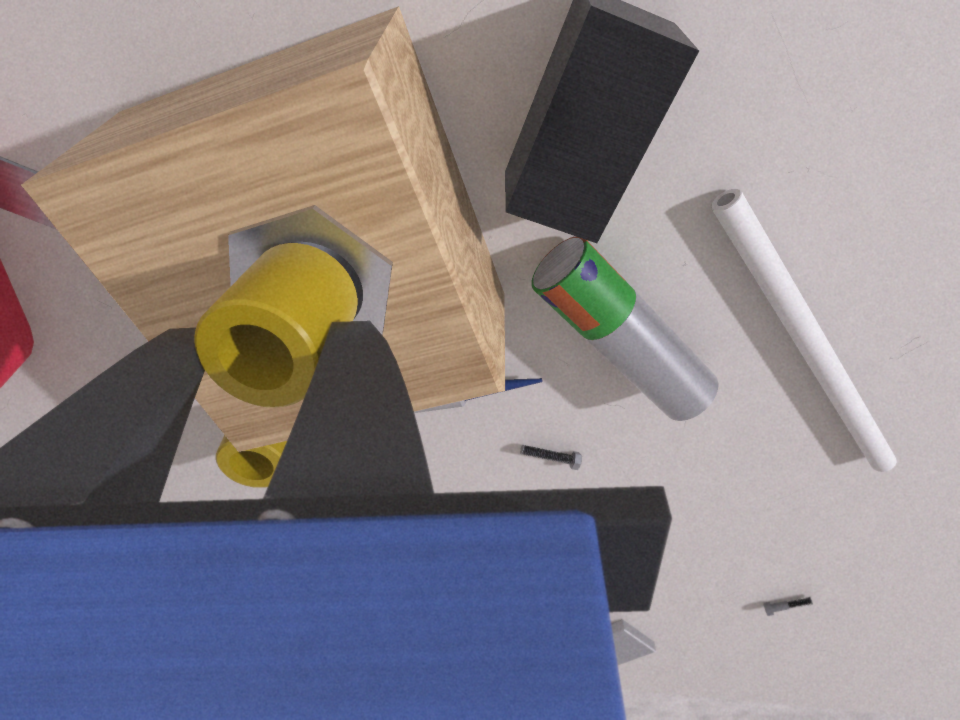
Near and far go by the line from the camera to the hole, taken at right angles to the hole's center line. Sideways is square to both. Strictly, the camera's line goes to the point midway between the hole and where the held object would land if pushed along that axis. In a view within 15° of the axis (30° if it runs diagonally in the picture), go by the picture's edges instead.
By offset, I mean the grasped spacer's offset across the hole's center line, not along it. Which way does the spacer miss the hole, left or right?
left
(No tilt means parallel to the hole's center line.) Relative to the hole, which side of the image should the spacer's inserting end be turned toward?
Left
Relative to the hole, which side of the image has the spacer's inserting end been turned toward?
Right
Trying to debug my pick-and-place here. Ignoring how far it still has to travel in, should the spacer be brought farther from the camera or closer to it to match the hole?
Farther
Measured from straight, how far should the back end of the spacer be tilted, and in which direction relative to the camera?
3°, away from the camera
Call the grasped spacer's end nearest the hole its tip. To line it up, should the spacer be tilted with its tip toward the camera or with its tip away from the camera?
Tilt it 3° with its tip toward the camera.
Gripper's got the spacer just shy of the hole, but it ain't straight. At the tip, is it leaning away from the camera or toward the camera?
Away
